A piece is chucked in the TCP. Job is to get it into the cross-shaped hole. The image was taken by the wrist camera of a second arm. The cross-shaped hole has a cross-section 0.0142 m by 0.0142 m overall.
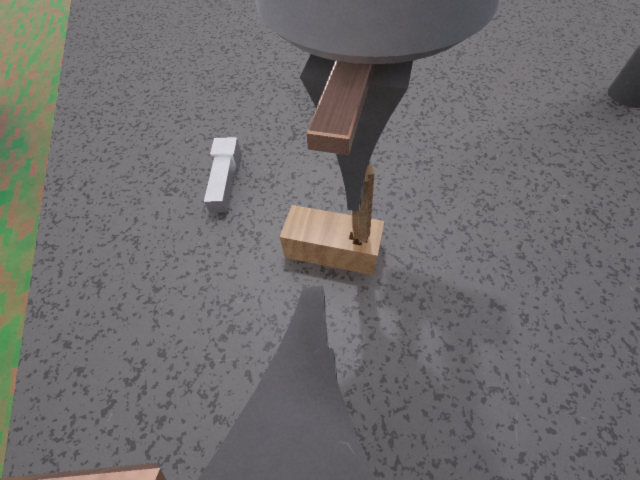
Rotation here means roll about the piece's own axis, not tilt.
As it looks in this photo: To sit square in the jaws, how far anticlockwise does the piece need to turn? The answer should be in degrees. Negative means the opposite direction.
-21
